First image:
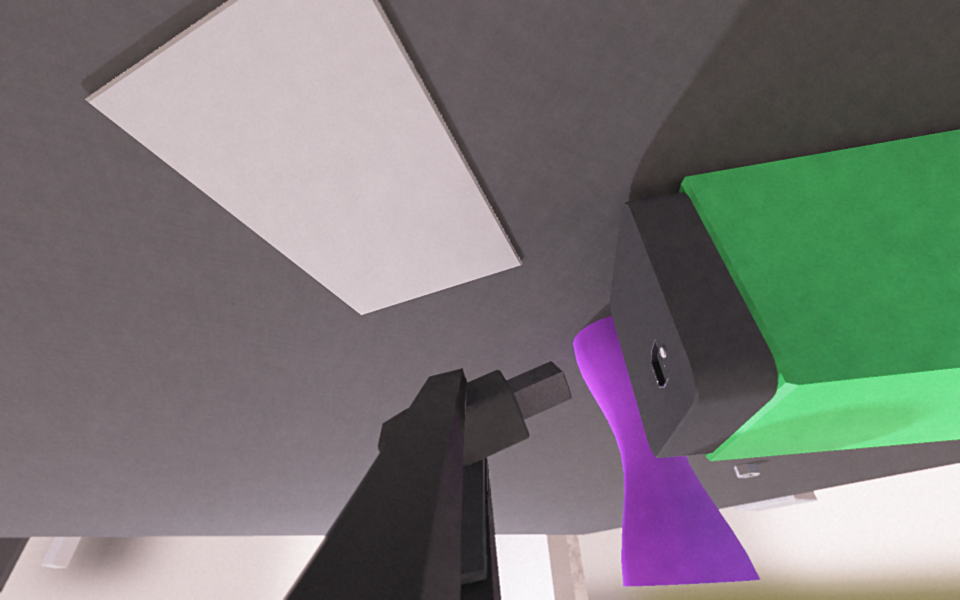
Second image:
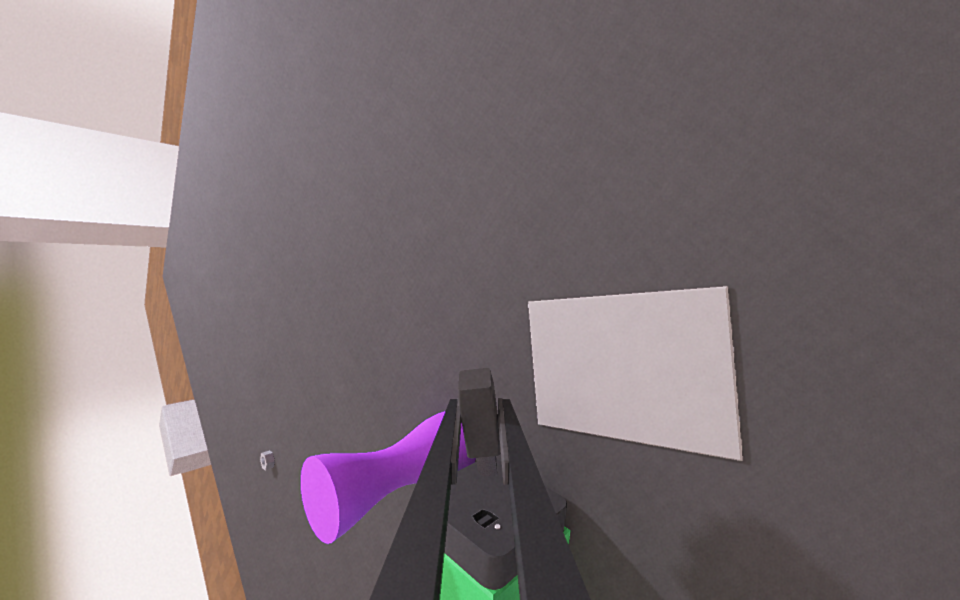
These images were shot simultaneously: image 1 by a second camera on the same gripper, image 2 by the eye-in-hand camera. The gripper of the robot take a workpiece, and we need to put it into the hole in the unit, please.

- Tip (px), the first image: [562, 379]
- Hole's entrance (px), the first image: [658, 366]
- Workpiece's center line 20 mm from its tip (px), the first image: [481, 415]
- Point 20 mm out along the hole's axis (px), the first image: [566, 377]
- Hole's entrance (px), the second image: [484, 517]
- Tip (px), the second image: [487, 468]
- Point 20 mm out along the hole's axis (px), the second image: [489, 471]
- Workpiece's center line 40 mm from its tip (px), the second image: [475, 382]
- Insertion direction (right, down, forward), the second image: [-0.09, 0.99, 0.15]
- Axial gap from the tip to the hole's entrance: 20.9 mm
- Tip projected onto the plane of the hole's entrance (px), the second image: [482, 516]
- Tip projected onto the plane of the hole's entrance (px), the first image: [657, 368]

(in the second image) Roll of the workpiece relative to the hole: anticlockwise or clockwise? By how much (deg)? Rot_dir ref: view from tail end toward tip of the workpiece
Anticlockwise, 43 degrees

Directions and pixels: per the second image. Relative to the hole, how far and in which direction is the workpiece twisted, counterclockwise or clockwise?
It's twisted 43° counterclockwise.

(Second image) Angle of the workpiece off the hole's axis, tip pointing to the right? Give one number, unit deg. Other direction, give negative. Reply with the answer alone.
+11

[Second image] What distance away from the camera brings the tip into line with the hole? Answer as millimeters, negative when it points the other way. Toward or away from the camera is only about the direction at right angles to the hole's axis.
-0.4

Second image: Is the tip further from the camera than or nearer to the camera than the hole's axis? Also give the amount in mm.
Further, 0.4 mm

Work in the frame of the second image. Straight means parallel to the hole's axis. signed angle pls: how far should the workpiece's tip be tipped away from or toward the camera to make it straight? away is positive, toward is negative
-15°

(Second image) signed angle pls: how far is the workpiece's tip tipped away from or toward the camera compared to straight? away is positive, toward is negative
+15°
